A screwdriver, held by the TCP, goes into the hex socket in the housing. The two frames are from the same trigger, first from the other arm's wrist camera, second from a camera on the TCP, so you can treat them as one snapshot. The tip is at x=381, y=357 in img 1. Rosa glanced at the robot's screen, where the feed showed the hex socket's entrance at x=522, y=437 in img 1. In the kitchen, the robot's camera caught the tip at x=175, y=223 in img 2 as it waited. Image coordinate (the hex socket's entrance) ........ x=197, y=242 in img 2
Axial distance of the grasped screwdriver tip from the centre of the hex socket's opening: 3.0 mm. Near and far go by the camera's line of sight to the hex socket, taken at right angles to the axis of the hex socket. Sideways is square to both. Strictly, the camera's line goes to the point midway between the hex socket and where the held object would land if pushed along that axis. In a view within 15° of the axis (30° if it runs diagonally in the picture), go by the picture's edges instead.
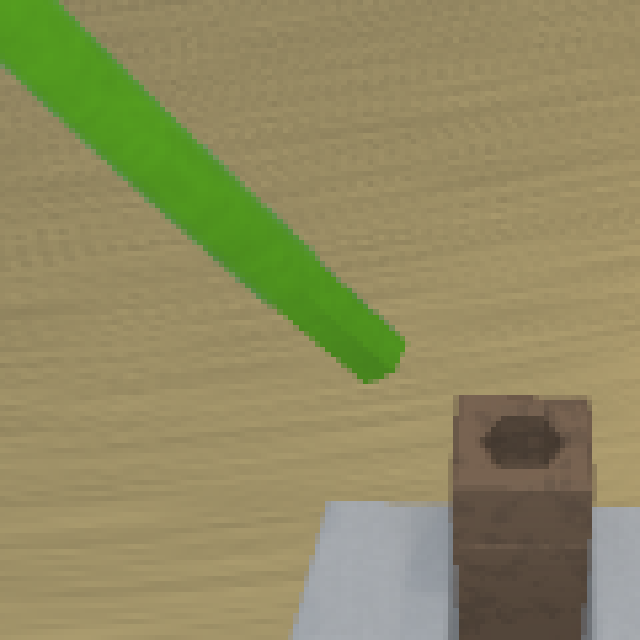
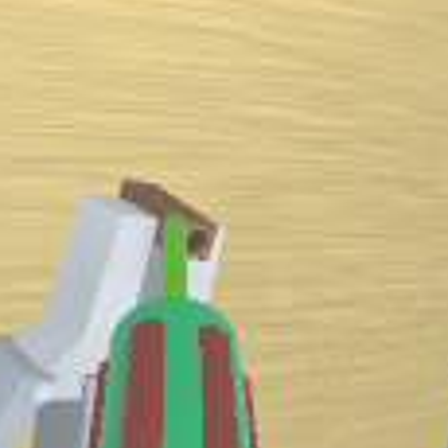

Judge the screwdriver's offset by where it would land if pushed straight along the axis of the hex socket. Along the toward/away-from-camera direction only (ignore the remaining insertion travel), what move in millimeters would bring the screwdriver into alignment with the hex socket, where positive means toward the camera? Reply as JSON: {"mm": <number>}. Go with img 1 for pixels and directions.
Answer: {"mm": 4.9}
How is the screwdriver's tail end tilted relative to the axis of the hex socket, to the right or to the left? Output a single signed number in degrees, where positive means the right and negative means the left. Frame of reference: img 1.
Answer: -30
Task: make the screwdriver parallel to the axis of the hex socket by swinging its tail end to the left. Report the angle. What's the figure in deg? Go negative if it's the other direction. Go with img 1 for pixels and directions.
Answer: -30
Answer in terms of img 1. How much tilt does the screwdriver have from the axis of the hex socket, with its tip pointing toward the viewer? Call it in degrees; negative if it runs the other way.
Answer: -9
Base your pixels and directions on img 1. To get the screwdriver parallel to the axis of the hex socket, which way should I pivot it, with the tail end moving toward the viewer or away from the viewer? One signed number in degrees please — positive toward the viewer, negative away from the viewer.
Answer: -9
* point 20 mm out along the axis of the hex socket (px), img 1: x=524, y=190
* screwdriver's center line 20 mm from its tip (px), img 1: x=181, y=178
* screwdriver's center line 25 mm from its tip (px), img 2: x=174, y=285
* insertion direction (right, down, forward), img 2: [-0.51, -0.39, 0.76]
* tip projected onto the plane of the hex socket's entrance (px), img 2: x=167, y=218
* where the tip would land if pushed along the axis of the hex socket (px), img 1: x=384, y=387
